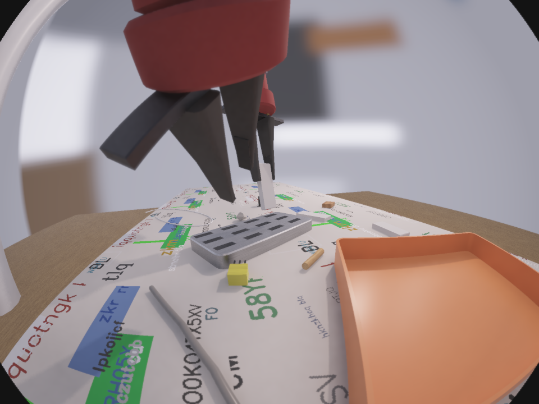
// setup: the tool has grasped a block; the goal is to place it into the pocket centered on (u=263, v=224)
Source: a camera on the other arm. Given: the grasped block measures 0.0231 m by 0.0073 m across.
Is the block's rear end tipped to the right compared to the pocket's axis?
No
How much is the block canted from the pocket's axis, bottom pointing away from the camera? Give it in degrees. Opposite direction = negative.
-10
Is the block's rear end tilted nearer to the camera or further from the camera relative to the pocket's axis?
Further
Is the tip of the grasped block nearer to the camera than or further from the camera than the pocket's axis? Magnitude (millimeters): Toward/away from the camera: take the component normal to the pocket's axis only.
Can't tell exactly from this view: probably between 11 mm nearer and 8 mm further. A closer look or another angle would help.
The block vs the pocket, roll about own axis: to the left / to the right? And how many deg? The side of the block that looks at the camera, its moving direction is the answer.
Hard to tell from this view: probably between 12° left and 15° right. I'd look again from closer, or from another side.
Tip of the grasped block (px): (269, 208)
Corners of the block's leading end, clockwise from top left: (262, 210), (272, 207), (275, 207), (265, 209)
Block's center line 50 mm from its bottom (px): (263, 172)
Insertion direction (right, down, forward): [0.03, 0.98, 0.19]
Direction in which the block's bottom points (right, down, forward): [0.15, 0.99, 0.02]
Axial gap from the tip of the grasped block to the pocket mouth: 22 mm
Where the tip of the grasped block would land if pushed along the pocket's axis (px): (269, 224)
